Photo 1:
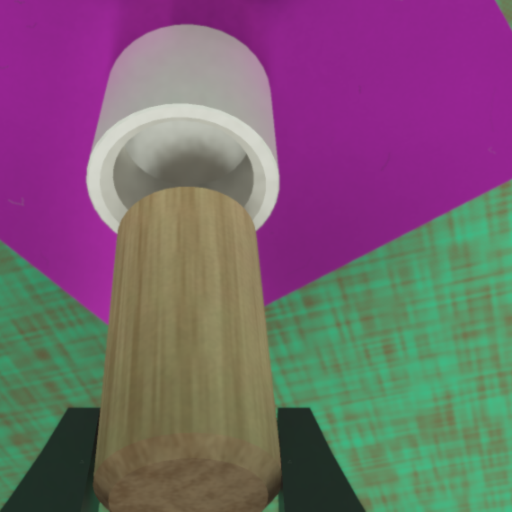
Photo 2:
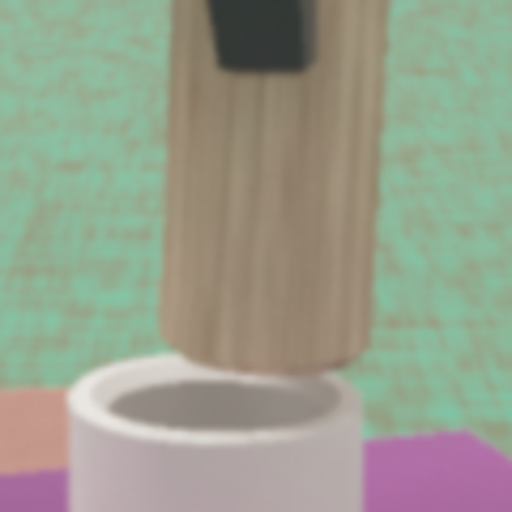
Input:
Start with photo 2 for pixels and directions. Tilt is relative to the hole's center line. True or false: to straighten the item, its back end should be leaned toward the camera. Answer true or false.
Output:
true
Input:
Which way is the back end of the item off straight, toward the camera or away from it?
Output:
Away from the camera, by 2°.
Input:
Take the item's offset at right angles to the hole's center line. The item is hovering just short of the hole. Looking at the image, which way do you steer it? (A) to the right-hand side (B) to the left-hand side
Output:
B
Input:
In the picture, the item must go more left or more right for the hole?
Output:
More left
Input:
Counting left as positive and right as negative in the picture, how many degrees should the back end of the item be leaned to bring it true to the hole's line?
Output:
3°
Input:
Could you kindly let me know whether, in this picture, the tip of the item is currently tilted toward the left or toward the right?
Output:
The tip is tilted toward the left.
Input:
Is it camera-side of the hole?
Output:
Yes.
